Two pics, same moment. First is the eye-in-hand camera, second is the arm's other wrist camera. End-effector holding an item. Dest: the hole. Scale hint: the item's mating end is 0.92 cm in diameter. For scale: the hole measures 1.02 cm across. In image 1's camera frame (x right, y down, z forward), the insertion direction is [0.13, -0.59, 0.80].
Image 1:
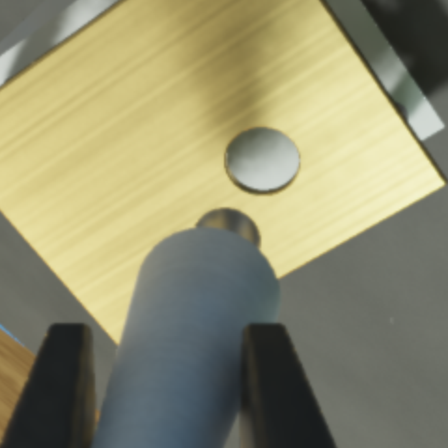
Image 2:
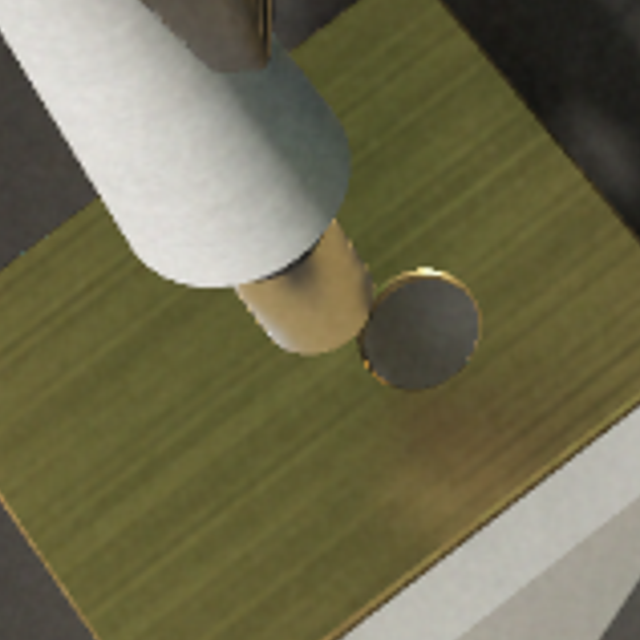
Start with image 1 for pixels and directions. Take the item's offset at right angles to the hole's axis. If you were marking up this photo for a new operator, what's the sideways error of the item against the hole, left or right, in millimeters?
Left, 2.9 mm
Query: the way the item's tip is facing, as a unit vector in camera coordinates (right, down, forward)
[0.16, -0.46, 0.87]
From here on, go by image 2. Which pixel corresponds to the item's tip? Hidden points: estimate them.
(319, 304)
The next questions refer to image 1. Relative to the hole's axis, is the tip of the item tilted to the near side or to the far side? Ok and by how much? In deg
far side, 8.3°
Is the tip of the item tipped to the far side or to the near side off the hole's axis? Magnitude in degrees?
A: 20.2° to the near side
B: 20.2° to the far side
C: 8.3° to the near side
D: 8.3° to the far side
D
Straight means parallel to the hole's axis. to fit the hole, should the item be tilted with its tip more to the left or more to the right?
left
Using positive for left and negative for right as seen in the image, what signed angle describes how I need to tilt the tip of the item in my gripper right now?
2.9°
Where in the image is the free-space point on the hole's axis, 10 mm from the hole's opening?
(256, 195)
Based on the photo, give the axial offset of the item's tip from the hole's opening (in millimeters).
16.2 mm
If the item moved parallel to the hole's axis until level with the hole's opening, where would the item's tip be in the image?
(237, 182)
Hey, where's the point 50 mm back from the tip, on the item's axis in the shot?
(164, 423)
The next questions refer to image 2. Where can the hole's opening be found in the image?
(418, 329)
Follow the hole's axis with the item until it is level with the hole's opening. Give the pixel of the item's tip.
(378, 369)
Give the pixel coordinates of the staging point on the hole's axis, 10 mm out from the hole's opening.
(385, 288)
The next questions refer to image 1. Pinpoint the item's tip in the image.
(226, 239)
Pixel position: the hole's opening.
(262, 161)
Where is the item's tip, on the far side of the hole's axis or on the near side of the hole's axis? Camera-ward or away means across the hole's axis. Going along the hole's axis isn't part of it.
far side
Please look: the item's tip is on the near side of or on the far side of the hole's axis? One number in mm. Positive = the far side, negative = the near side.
3.7
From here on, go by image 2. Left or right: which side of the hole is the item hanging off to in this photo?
left
